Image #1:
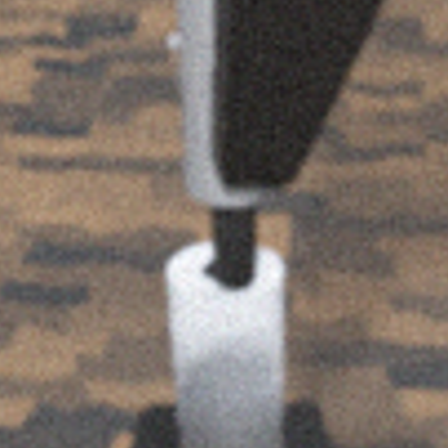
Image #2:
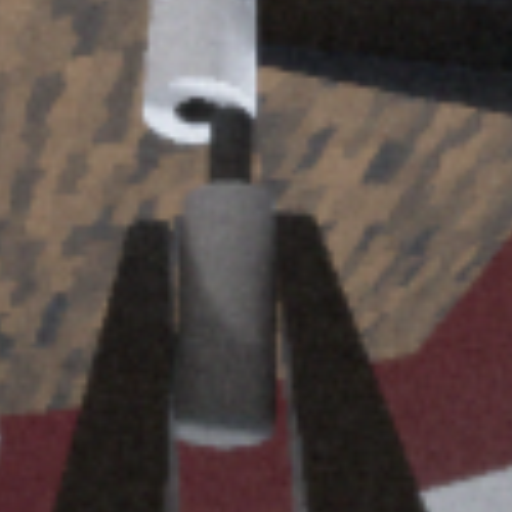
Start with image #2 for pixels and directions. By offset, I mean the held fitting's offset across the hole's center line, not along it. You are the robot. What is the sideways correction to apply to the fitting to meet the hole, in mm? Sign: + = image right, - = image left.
-3.1 mm

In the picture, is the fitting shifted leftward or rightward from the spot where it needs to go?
It's shifted rightward.

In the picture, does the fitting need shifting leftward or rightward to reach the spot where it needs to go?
It needs shifting leftward.
